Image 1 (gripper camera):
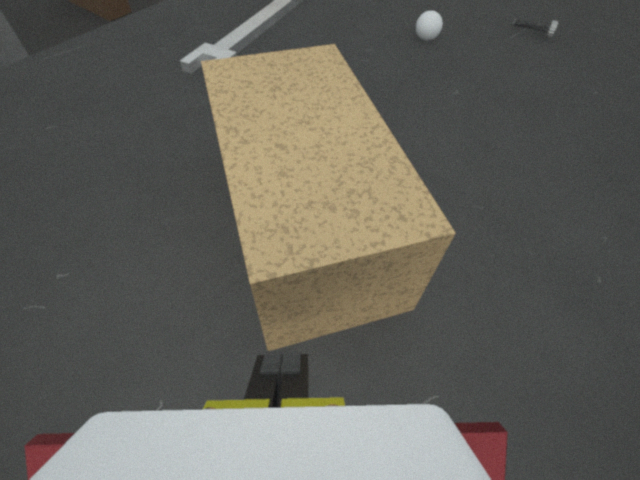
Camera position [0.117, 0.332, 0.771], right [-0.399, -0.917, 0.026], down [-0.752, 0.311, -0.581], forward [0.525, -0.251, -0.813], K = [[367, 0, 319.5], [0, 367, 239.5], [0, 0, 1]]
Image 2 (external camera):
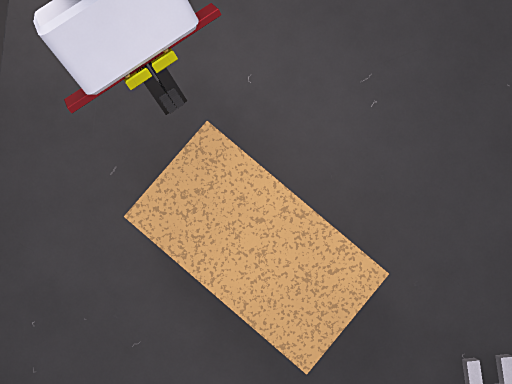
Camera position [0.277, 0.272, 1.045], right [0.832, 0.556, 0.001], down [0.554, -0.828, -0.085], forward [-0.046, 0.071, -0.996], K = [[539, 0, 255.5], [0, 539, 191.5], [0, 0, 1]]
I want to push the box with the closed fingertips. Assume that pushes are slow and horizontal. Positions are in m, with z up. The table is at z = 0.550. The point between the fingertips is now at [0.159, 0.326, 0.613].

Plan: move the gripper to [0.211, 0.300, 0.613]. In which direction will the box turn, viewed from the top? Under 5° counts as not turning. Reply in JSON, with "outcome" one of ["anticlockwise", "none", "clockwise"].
{"outcome": "none"}

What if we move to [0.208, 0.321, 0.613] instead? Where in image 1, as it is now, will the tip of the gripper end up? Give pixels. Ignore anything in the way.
[258, 279]

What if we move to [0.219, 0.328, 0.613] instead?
[237, 267]

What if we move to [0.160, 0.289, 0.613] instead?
[360, 344]

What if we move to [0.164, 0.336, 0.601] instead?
[259, 386]
